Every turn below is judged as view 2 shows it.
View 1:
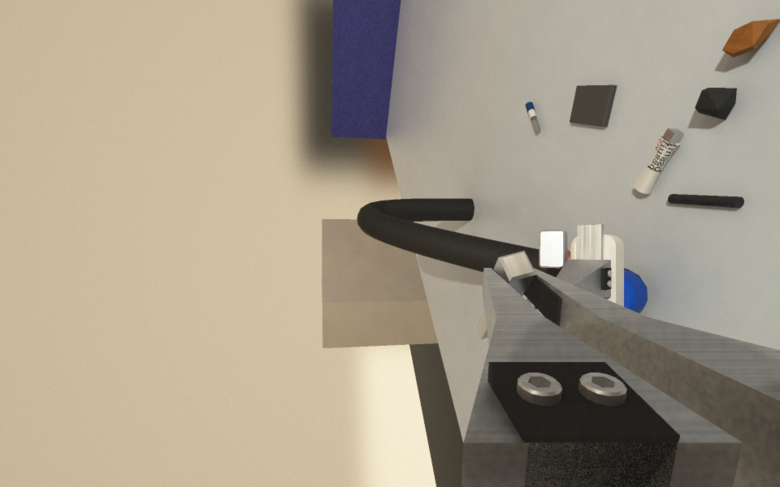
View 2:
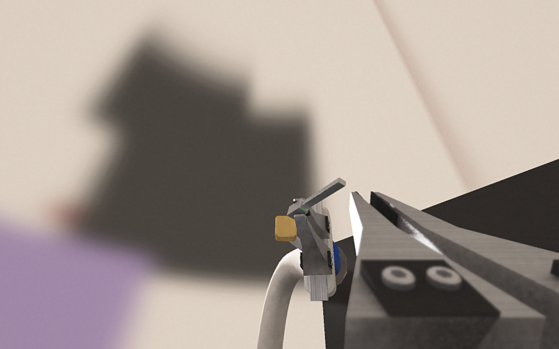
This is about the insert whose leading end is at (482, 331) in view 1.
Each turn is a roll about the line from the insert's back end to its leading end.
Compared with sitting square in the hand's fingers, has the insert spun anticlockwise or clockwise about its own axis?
Clockwise
